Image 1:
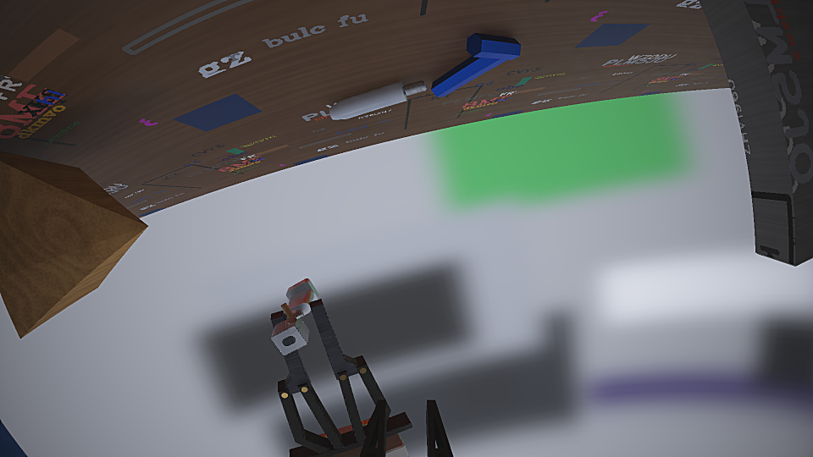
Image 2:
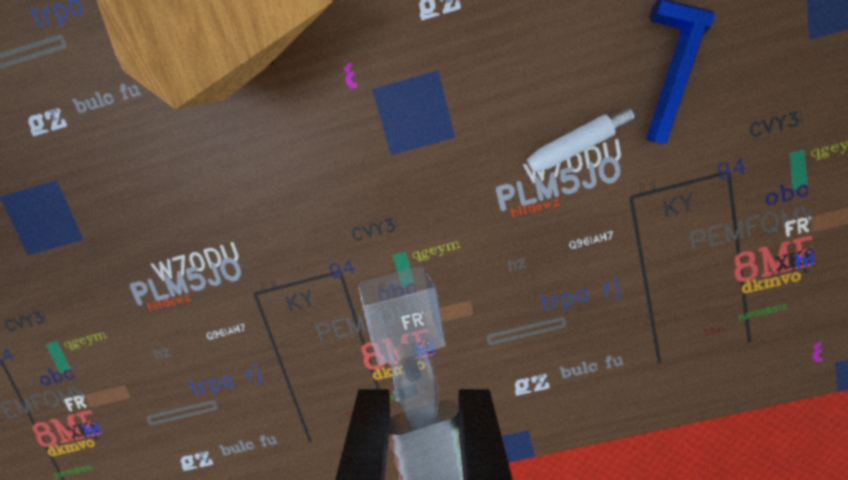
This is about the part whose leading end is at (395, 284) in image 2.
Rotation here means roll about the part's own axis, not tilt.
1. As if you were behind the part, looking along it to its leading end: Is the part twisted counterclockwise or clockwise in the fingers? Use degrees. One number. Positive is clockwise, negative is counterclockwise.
15

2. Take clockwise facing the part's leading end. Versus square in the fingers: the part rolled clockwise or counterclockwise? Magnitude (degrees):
15° counterclockwise

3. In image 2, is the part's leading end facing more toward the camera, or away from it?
toward
